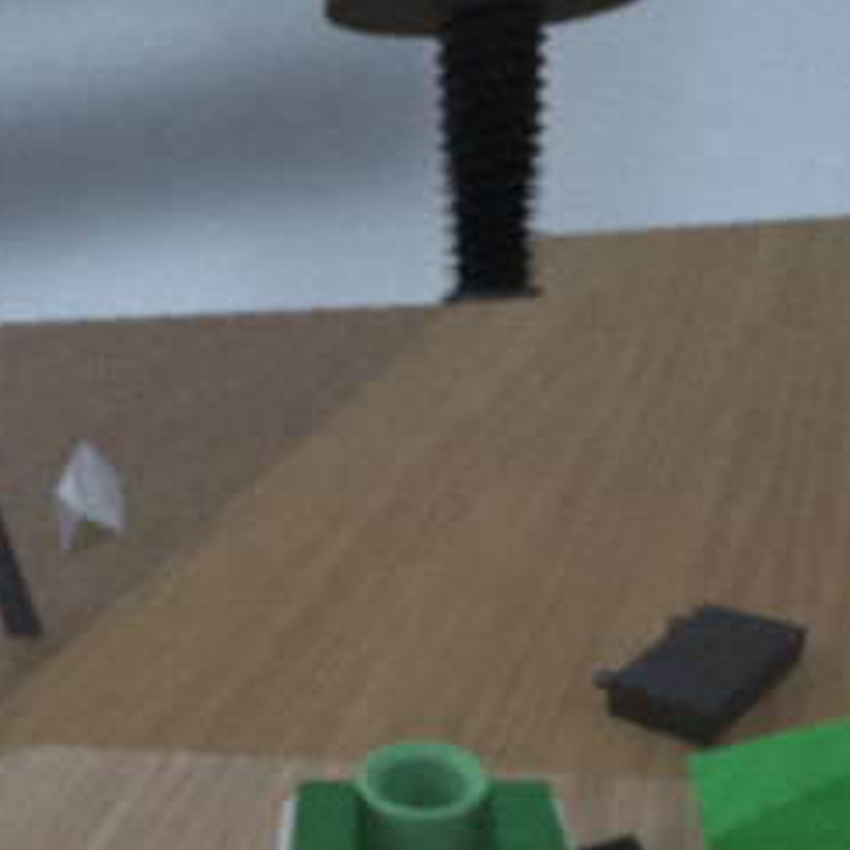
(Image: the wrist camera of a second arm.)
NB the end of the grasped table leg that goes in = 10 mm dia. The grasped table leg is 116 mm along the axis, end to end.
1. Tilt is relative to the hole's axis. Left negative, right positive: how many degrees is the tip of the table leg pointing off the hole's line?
5°

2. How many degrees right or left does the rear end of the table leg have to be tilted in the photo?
5° right.

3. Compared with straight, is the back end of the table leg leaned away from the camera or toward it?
Away from the camera

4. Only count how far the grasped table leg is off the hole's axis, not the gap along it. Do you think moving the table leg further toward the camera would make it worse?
No

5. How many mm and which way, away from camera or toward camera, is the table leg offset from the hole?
9 mm away from the camera.

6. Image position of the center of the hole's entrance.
(422, 775)

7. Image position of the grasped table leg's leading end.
(492, 300)

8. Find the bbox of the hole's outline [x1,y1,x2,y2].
[376, 750, 469, 803]

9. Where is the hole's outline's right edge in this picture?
(469, 778)

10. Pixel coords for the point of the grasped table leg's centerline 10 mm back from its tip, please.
(491, 175)

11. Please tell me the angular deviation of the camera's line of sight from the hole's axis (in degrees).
55

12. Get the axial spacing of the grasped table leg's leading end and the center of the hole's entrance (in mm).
49

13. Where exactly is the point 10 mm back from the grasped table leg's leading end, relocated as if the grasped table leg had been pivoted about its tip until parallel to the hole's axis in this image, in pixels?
(500, 175)

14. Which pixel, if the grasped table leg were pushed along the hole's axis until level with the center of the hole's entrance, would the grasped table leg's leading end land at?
(462, 736)
